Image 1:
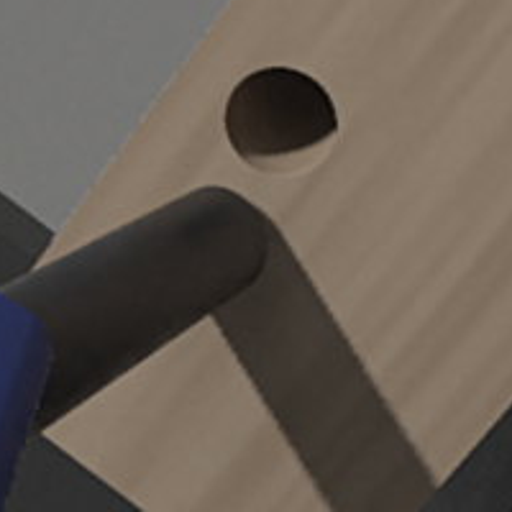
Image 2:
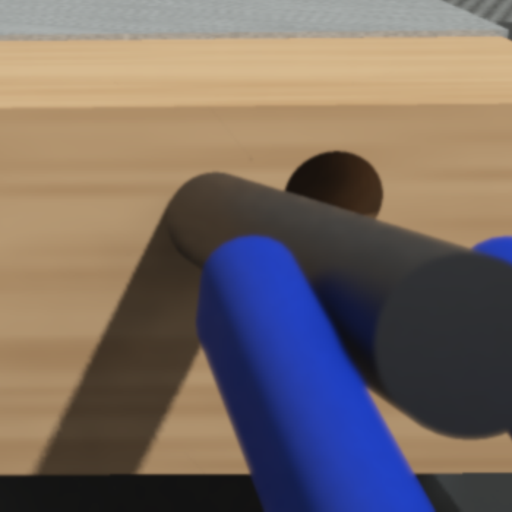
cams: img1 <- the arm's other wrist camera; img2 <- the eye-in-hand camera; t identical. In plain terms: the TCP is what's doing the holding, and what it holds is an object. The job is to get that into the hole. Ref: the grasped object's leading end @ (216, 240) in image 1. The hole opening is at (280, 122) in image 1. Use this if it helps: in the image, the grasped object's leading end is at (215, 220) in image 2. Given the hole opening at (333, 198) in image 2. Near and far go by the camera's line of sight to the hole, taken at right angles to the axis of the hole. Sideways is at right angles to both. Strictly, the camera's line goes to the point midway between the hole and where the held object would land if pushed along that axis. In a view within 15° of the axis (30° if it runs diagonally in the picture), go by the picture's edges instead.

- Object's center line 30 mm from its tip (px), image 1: (87, 318)
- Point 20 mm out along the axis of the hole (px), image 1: (246, 186)
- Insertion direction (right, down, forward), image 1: [0.16, -0.17, 0.97]
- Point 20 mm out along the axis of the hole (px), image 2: (390, 256)
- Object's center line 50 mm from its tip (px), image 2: (340, 282)
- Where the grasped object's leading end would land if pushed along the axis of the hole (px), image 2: (212, 216)
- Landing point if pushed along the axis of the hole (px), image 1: (219, 234)
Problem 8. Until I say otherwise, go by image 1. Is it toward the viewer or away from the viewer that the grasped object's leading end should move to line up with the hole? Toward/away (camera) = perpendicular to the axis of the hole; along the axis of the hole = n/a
Toward
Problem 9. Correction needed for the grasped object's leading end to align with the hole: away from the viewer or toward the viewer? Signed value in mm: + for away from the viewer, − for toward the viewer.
-15.8
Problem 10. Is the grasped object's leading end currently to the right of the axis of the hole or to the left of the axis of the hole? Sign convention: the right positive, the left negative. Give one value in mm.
-0.1
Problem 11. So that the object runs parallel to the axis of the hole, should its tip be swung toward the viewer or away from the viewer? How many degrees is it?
Toward, 1.3°
